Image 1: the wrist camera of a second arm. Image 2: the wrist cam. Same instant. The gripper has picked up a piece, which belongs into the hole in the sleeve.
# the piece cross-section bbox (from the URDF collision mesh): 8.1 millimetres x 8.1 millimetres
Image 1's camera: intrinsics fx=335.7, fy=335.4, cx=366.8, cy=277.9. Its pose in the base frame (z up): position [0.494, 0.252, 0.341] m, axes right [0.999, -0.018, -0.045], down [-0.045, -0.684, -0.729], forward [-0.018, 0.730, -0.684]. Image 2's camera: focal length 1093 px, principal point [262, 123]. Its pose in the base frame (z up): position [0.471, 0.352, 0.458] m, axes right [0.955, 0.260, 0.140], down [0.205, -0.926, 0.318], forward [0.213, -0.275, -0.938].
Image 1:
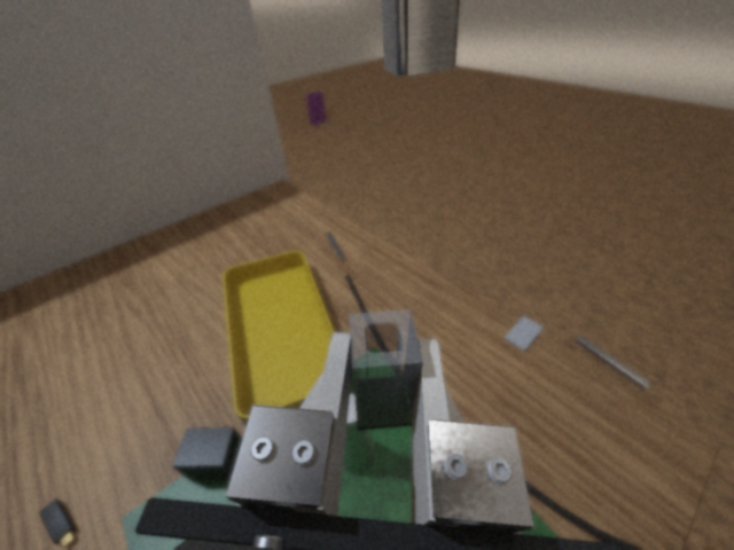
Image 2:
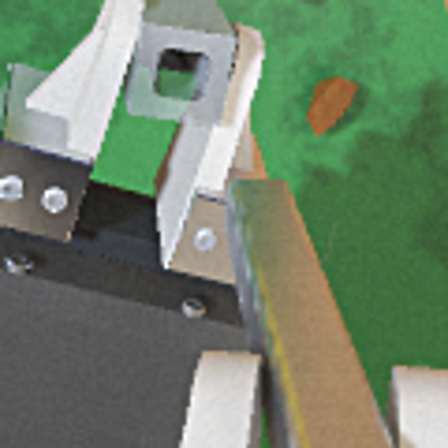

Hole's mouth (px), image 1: [383, 336]
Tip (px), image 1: [418, 67]
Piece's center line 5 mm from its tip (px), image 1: [419, 20]
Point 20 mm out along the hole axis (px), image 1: [385, 278]
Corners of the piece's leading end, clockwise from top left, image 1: [381, 66], [435, 59], [460, 67], [398, 76]
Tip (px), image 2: [257, 209]
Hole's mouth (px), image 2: [182, 75]
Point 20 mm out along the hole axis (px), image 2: [195, 111]
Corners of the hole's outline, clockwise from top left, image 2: [161, 48], [211, 55], [202, 103], [153, 96]
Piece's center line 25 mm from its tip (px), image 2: [282, 292]
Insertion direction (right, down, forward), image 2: [-0.17, -0.32, 0.93]
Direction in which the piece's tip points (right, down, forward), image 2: [-0.11, -0.27, 0.96]
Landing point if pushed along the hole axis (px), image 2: [202, 78]
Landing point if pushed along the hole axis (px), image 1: [397, 335]
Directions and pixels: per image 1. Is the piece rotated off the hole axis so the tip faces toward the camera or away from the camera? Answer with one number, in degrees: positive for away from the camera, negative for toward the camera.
-2
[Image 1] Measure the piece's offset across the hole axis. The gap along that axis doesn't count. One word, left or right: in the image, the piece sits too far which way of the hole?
right
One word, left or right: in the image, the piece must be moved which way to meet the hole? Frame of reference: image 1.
left
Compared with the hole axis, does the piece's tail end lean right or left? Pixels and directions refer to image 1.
Left
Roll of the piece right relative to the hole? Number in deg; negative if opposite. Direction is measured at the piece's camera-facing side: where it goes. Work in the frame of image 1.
+8
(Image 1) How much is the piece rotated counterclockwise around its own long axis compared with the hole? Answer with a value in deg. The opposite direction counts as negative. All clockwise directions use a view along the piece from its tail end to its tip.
+8
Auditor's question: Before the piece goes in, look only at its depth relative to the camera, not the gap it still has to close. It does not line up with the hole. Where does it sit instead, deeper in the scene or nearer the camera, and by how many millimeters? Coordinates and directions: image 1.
Deeper in the scene, 1 mm
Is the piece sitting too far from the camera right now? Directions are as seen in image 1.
Yes
